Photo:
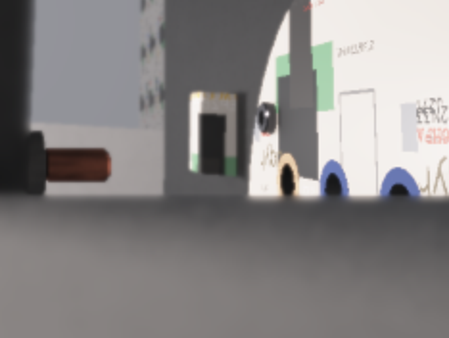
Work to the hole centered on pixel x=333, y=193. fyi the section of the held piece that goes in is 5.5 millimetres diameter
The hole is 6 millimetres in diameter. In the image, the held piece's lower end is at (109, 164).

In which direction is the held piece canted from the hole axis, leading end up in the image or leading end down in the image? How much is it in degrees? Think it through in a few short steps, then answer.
Leading end at (109, 164)
10 mm back along its center line: (48, 164)
If it were straight, that would be at (47, 160)
The difference has a component of 4.1 px down in the image
At about 6.18 px/mm, that's 4.1 / 6.18 = 0.7 mm
Its tail end leans asin(0.7 / 10) = 4° that way, so its leading end points up in the image
Answer: Up, 4°
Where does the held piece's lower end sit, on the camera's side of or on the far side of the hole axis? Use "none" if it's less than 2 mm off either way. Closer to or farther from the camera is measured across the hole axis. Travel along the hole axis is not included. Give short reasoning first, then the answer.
Leading end at (109, 164), hole at (333, 193)
Gap along the axis ≈ 31.5 mm
Pushed straight in, it lands at (310, 178)
Its miss has a component of 22.9 px away from the camera
Scale that way ≈ 2.79 px/mm
Offset = 22.9 / 2.79 = 8.2 mm
Answer: Far side
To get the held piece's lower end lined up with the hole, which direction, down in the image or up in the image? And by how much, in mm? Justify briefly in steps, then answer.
Leading end at (109, 164), hole at (333, 193)
Gap along the axis ≈ 31.5 mm
Pushed straight in, it lands at (310, 178)
Its miss has a component of 14.1 px up in the image
Scale that way ≈ 6.74 px/mm
Offset = 14.1 / 6.74 = 2.1 mm
Answer: Down, 2.1 mm
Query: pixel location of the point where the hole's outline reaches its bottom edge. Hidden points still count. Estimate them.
(334, 215)
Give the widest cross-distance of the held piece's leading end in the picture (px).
24 px
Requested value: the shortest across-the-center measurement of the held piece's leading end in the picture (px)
5 px
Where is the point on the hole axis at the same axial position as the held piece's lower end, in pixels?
(114, 178)
